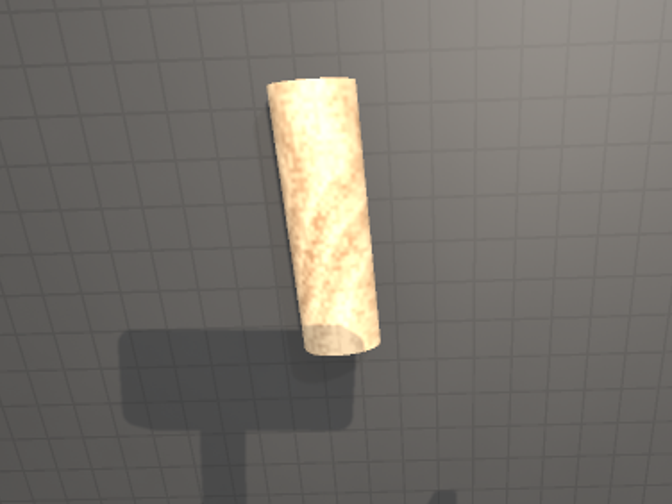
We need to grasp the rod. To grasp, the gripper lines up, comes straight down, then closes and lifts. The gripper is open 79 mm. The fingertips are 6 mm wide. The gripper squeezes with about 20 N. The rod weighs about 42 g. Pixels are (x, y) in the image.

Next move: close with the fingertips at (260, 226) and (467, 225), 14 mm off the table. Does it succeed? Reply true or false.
true
